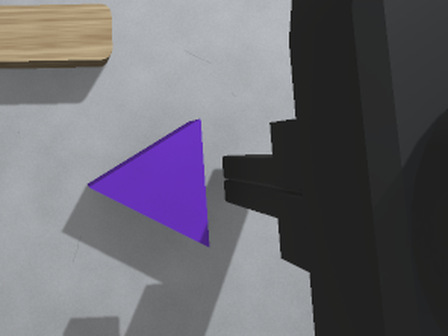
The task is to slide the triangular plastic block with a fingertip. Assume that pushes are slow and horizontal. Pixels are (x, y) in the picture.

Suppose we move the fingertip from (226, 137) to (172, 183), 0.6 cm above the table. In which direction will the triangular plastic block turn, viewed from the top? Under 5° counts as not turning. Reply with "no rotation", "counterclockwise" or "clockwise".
no rotation
